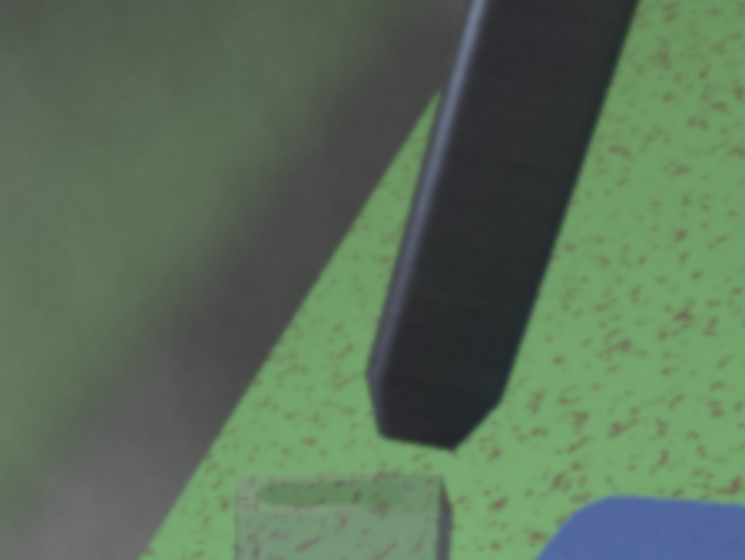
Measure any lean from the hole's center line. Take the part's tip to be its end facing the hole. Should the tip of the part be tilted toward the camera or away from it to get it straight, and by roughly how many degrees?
Toward the camera, 6°

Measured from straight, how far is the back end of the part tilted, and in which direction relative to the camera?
6°, toward the camera

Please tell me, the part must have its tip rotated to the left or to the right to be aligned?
To the right.

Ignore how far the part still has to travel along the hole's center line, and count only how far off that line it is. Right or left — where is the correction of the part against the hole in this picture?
Left

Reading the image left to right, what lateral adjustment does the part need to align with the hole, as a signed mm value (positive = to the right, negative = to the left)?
-5.0 mm

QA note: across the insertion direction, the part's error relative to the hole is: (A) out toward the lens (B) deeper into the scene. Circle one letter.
B
